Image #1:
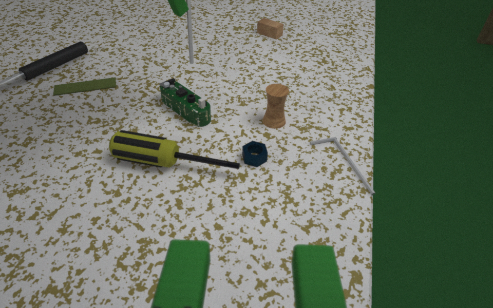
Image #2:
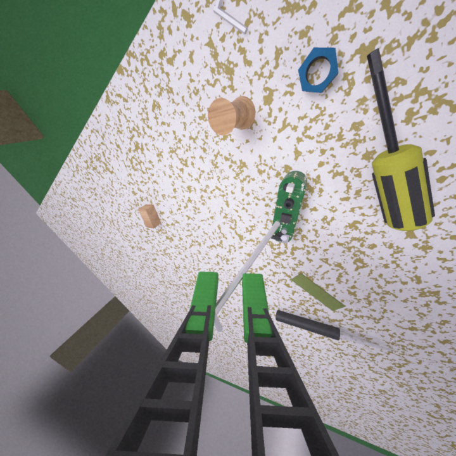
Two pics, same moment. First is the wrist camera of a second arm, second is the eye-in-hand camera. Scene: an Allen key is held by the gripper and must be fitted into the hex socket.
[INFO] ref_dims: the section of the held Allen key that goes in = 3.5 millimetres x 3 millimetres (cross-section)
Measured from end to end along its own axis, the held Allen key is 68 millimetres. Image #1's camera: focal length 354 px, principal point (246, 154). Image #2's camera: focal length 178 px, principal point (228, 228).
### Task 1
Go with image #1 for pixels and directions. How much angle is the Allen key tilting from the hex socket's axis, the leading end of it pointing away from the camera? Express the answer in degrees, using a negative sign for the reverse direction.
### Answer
-16
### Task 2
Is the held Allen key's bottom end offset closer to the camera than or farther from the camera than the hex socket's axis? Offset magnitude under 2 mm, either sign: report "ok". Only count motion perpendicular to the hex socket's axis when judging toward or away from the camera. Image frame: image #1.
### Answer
closer
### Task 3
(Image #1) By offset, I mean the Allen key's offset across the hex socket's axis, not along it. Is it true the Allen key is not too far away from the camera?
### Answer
Yes
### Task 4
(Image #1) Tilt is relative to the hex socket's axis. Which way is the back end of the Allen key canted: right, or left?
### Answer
It's canted right.
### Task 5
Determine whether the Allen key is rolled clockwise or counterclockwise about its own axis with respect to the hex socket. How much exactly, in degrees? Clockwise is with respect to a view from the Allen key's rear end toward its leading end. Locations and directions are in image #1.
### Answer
Hard to tell from this view: probably between 28° clockwise and 27° counterclockwise. I'd look again from closer, or from another side.
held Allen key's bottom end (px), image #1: (191, 63)
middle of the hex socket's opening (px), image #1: (191, 96)
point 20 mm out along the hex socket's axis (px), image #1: (189, 76)
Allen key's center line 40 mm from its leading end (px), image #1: (188, 12)
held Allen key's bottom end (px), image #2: (277, 222)
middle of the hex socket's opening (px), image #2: (288, 205)
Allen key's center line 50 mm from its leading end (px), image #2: (233, 285)
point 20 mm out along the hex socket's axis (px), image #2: (282, 217)
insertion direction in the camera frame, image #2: [0.43, -0.54, 0.72]
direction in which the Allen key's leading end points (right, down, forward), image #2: [0.58, -0.63, 0.51]
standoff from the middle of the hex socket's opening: 34 mm
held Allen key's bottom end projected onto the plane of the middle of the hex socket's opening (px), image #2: (288, 200)
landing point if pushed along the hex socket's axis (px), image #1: (194, 97)
